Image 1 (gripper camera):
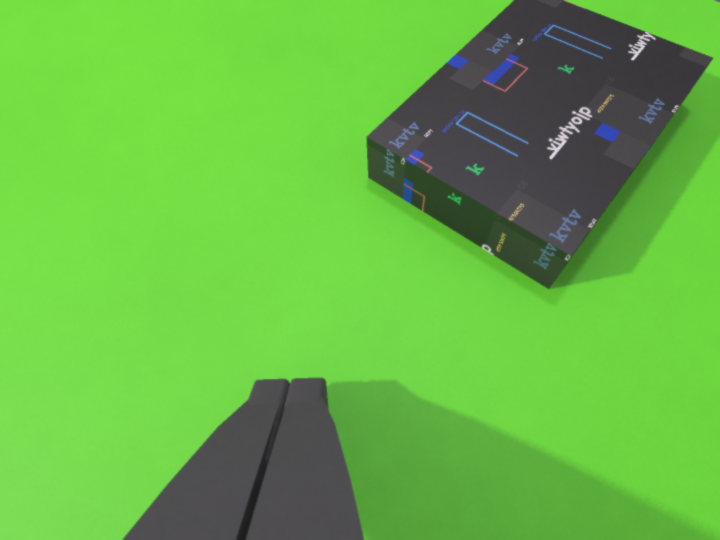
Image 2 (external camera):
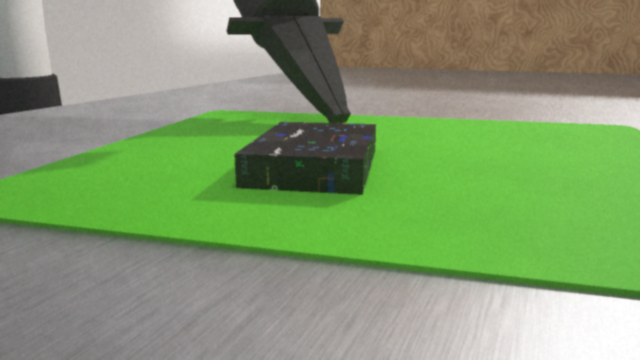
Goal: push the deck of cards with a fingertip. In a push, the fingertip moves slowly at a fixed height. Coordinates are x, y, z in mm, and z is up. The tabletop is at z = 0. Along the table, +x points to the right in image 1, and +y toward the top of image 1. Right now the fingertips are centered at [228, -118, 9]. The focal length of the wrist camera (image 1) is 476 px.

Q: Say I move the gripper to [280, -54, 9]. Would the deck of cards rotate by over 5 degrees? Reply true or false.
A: false
